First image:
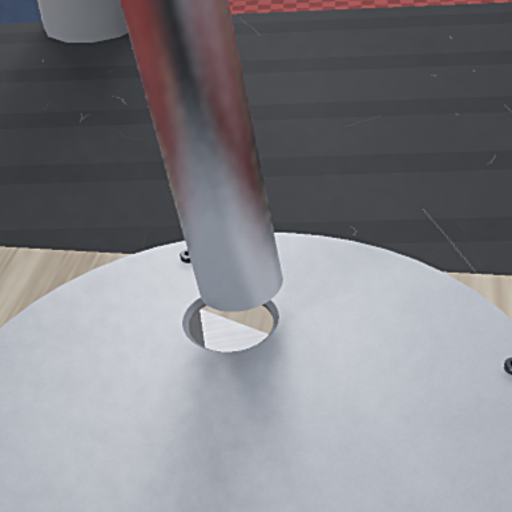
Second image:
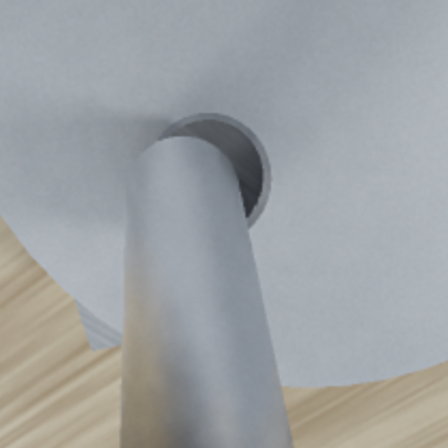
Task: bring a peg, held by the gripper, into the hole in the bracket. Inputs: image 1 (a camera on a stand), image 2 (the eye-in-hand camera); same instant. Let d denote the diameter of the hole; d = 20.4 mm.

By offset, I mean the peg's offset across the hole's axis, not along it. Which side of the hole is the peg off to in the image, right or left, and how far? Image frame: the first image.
Right, 3.3 mm

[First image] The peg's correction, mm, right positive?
-3.3 mm

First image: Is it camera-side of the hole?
No.

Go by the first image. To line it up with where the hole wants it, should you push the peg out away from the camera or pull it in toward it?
Pull in

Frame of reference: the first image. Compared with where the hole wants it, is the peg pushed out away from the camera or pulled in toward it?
Pushed out

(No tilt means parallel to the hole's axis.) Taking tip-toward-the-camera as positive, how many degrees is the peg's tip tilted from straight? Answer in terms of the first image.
2 degrees

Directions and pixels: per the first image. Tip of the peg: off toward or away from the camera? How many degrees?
Toward, 2°

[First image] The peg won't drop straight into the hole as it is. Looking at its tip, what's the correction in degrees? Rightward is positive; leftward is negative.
-6°

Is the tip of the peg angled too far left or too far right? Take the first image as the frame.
Too far right

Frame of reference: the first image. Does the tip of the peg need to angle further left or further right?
Further left
